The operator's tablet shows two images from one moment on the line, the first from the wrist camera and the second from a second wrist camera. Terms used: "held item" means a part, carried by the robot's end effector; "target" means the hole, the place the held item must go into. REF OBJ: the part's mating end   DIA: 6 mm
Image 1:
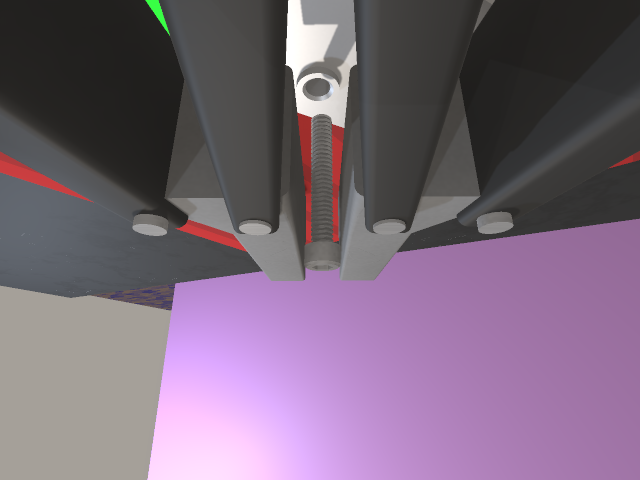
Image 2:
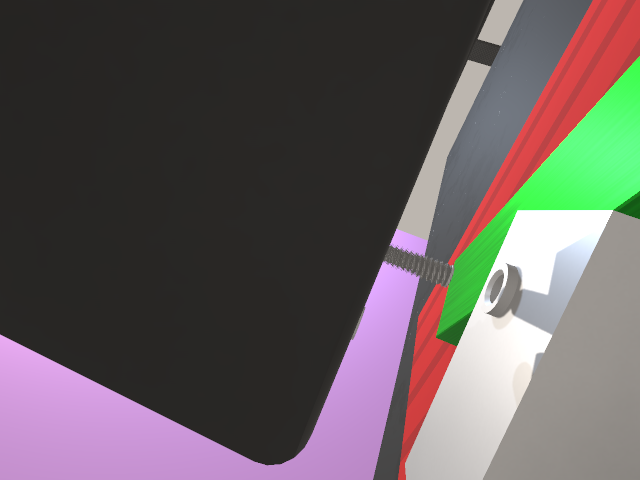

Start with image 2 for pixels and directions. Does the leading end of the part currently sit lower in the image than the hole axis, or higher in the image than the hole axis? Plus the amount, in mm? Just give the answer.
1.3 mm lower

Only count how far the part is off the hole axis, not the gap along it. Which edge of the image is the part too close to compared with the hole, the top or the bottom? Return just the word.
bottom

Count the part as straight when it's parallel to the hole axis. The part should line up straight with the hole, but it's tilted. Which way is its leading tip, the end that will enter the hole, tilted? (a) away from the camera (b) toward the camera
b

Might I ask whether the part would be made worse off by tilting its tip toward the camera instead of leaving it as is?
Yes

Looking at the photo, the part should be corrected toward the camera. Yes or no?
Yes

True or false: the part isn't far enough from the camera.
False
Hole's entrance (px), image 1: (318, 90)
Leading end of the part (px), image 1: (321, 119)
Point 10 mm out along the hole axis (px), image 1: (318, 117)
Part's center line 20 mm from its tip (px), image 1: (321, 183)
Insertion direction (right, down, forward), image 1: [0.00, -0.94, 0.35]
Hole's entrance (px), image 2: (493, 287)
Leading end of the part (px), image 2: (450, 276)
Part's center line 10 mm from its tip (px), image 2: (409, 262)
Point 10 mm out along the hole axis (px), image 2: (452, 271)
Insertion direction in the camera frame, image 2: [0.92, 0.36, -0.14]
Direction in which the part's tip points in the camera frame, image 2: [0.92, 0.34, -0.19]
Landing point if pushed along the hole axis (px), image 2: (490, 292)
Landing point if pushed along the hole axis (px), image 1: (321, 92)
